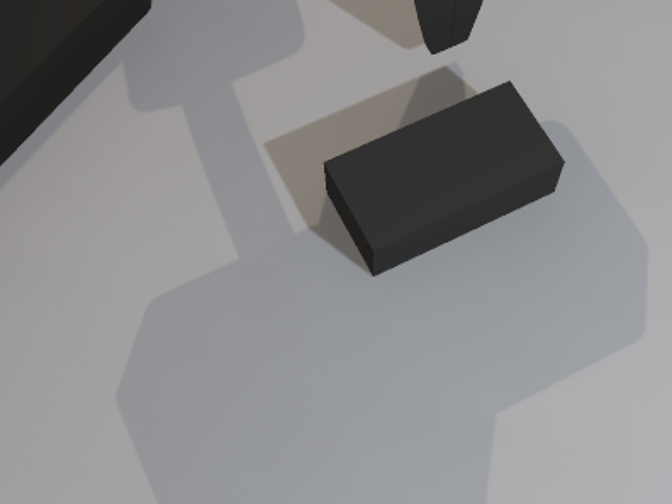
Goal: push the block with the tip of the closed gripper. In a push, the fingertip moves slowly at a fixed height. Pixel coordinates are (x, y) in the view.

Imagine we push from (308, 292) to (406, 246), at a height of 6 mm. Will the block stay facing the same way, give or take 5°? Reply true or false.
false
